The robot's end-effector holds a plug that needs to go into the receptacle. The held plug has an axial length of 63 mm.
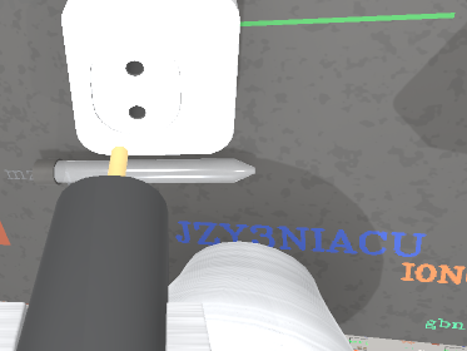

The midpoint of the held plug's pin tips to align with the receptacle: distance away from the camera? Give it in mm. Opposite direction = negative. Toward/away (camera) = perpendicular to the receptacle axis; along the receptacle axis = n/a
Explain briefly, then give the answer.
Leading end at (121, 179), receptacle at (136, 91)
Gap along the axis ≈ 50.7 mm
Pushed straight in, it lands at (135, 74)
Its miss has a component of 16.4 px towards the camera
Scale that way ≈ 2.36 px/mm
Offset = 16.4 / 2.36 = 6.9 mm
Final answer: +6.9

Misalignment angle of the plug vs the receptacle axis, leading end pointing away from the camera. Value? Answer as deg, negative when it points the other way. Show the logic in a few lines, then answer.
If it were straight, the plug would be seen about 45° from end-on
It's seen about 43° from end-on
Its back end leans 45 - 43 = 2° towards the camera, so its leading end points away from the camera
Final answer: +2
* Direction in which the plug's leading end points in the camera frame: [0.00, -0.48, 0.88]
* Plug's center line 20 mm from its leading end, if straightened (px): (114, 241)
